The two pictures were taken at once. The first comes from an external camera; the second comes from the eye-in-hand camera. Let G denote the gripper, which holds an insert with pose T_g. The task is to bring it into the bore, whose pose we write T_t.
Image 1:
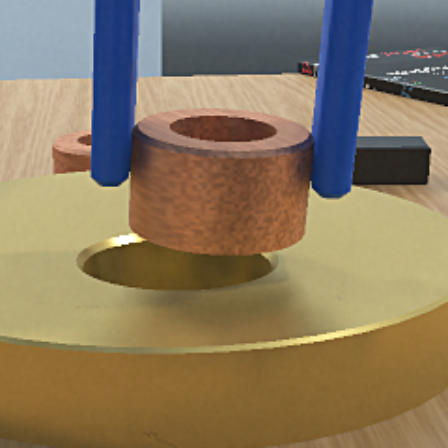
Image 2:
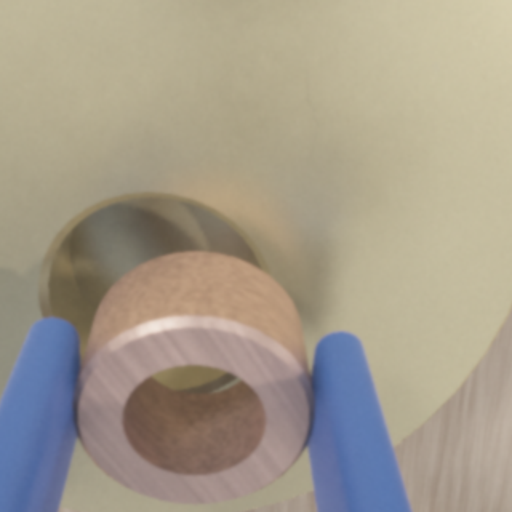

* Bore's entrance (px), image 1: (176, 258)
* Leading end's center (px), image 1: (216, 225)
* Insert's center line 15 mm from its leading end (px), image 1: (221, 152)
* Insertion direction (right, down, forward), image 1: [0.02, 0.91, 0.41]
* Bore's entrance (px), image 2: (157, 304)
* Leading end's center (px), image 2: (198, 345)
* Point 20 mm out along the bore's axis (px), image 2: (140, 368)
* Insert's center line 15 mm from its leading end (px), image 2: (195, 402)
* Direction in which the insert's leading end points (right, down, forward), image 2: [-0.03, -0.51, 0.86]
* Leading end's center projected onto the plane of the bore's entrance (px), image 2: (201, 321)
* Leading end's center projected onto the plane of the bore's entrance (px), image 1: (215, 263)
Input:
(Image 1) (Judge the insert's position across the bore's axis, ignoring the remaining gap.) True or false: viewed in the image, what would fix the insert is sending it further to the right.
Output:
False
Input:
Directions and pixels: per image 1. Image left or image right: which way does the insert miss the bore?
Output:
Image right
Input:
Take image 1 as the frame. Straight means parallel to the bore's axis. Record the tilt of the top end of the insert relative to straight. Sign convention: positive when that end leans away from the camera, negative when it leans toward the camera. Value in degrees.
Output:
-3°
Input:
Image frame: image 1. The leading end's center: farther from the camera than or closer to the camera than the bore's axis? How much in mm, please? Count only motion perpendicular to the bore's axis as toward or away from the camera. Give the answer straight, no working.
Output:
Closer, 2.9 mm
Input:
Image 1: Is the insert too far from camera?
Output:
No
